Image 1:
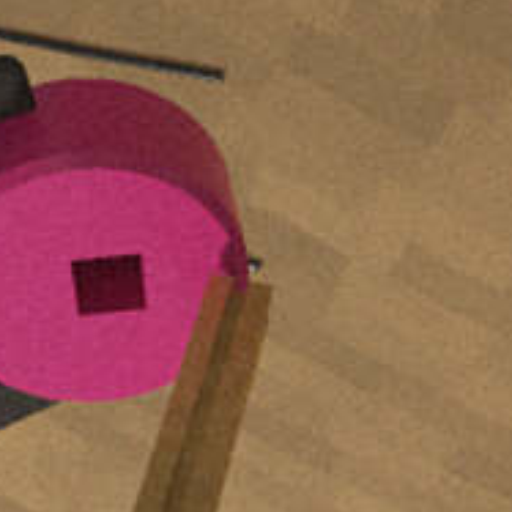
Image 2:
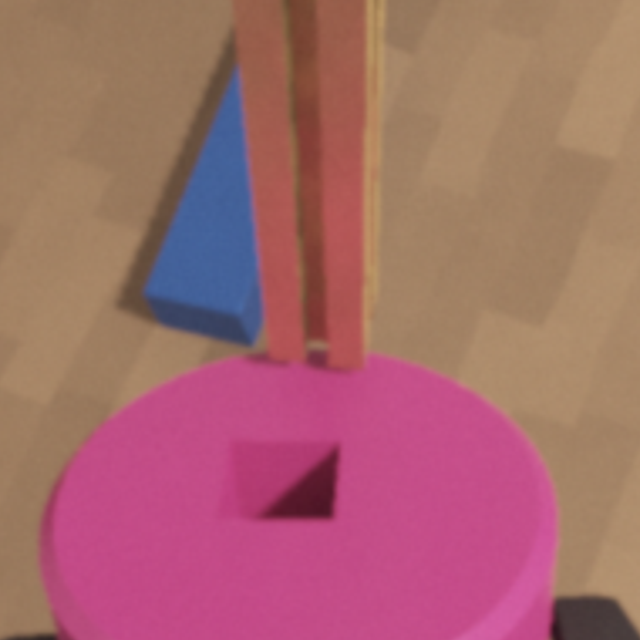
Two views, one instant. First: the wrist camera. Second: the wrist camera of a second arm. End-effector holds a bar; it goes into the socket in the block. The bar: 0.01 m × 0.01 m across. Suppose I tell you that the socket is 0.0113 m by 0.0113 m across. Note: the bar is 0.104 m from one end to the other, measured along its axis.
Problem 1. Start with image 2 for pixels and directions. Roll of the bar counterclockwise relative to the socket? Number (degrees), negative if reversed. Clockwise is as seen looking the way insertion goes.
-6
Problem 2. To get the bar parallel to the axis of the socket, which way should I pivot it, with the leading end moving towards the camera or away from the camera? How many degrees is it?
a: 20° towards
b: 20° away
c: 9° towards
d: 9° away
a
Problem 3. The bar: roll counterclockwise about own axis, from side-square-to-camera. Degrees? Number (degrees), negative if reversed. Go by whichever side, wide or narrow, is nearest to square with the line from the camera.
-11
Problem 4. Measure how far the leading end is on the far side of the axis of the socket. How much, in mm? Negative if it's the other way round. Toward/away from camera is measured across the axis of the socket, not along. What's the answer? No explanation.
19.6
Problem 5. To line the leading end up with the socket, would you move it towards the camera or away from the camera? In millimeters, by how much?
19.6 mm towards
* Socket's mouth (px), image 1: (109, 285)
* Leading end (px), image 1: (239, 302)
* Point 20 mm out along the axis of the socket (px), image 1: (119, 373)
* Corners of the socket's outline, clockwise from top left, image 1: (69, 260), (142, 252), (147, 309), (78, 316)
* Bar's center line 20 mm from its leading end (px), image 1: (211, 395)
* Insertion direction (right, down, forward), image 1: [-0.12, -0.79, 0.60]
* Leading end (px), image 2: (323, 324)
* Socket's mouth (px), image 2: (280, 479)
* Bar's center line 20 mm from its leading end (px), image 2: (319, 209)
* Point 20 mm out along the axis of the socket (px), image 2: (263, 314)
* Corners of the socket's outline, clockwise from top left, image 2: (229, 440), (341, 441), (334, 520), (215, 519)
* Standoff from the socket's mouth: 3.6 mm
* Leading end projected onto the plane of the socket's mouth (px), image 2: (325, 351)
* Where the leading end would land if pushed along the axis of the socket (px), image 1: (236, 287)
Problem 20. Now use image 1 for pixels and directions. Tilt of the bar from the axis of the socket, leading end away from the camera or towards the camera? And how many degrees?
2° towards
